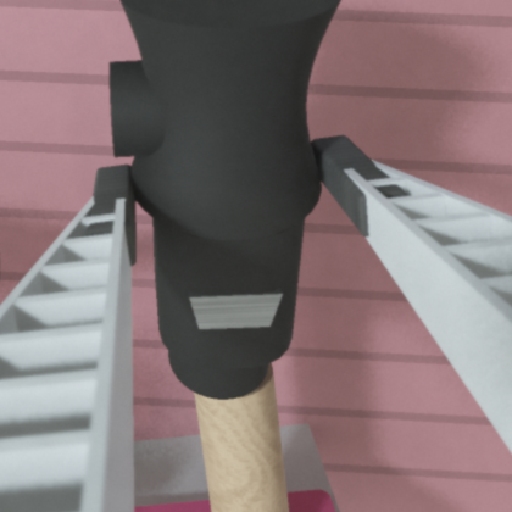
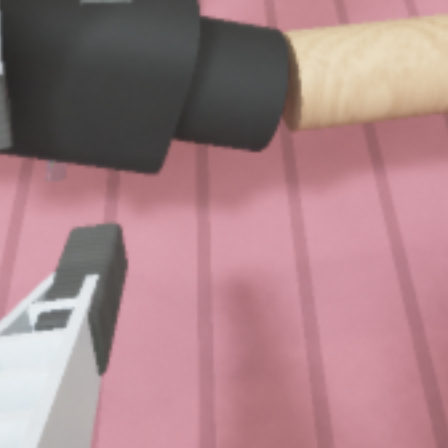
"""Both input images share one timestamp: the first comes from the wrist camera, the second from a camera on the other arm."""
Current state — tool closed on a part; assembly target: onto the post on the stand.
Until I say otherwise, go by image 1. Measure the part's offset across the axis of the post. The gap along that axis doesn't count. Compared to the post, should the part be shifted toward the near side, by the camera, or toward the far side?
Toward the far side, 1.1 mm.
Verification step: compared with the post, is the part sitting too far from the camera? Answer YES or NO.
NO
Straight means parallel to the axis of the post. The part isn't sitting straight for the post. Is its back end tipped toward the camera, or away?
Toward
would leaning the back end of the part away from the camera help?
yes
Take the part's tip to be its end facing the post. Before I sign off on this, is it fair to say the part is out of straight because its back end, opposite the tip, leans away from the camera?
No
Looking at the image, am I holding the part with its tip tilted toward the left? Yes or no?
Yes
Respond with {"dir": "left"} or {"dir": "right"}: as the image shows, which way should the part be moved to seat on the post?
{"dir": "right"}
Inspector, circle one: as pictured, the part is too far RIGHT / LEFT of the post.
Left
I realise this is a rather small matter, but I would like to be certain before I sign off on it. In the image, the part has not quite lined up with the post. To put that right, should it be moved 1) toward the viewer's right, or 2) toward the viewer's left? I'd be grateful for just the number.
1
